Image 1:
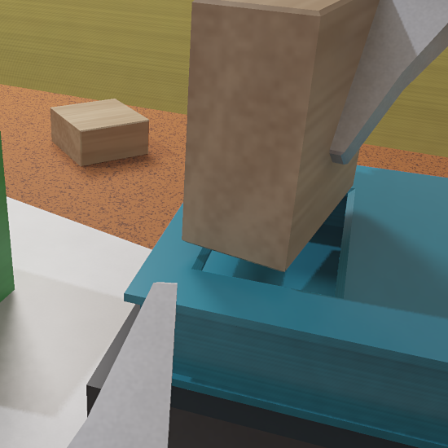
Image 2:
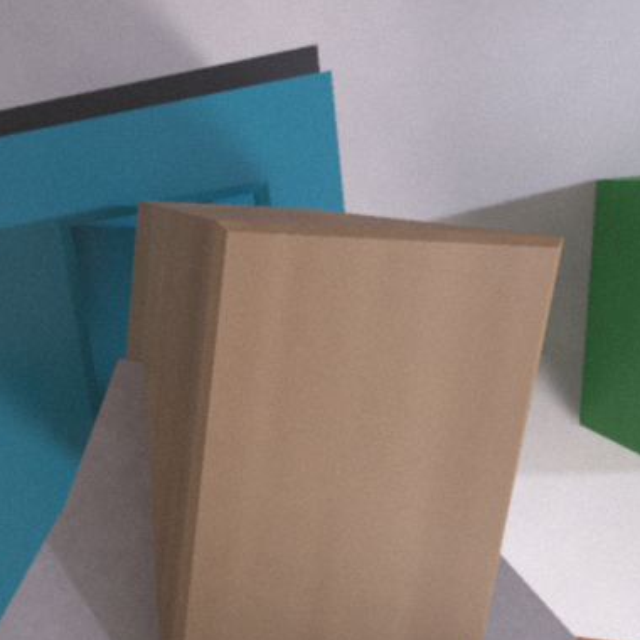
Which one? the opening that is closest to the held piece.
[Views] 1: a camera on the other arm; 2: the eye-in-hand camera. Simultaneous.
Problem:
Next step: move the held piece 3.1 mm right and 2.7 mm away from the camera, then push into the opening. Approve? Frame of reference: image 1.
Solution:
No. Twist the held piece 13° counterclockwise, as seen from its tail end. Then make that move, and slide it straight in.
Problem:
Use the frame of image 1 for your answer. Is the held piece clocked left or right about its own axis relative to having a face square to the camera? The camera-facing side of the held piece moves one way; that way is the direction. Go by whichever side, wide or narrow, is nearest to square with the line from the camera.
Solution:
Left
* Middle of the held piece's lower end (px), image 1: [274, 213]
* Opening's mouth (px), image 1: [283, 223]
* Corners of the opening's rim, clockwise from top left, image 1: [246, 174], [348, 190], [335, 292], [200, 266]
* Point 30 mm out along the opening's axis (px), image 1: [298, 124]
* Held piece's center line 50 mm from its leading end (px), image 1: [296, 32]
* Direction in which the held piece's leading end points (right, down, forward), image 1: [0.00, 0.87, 0.50]
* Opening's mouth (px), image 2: [186, 374]
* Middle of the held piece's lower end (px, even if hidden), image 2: [204, 364]
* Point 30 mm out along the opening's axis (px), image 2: [222, 437]
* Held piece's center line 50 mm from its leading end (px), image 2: [302, 491]
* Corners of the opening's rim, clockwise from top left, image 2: [70, 226], [257, 192], [295, 514], [122, 534]
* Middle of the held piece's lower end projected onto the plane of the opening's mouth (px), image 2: [199, 357]
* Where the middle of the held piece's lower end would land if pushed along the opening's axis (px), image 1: [272, 226]
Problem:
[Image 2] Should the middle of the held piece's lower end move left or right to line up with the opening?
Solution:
Left
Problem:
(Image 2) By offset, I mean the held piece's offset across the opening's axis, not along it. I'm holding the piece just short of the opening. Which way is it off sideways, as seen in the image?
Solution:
Right.
